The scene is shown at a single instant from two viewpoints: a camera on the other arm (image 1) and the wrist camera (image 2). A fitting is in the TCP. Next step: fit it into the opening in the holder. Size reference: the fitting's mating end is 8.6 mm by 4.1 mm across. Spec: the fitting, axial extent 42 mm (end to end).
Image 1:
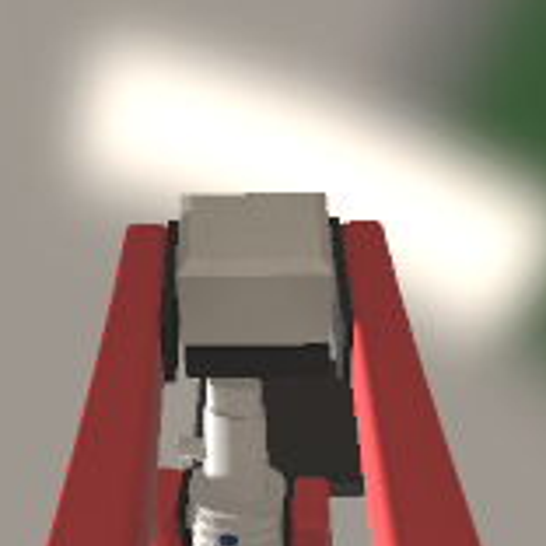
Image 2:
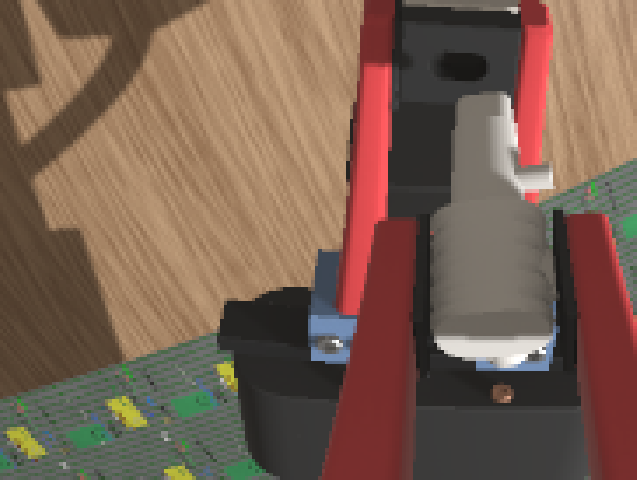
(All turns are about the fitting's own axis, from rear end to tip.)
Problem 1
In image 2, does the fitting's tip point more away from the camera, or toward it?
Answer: Away
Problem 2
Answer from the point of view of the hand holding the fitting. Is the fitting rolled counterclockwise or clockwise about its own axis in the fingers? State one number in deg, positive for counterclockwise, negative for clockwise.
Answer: 7
